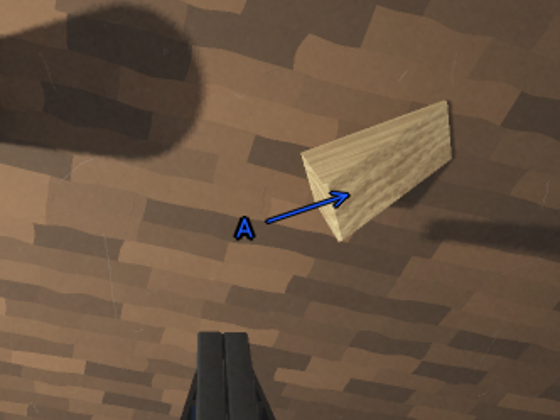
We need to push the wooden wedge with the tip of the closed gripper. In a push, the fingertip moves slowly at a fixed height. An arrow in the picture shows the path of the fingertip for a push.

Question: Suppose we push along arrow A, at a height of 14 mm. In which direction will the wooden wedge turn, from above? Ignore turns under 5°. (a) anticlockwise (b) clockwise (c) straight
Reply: a
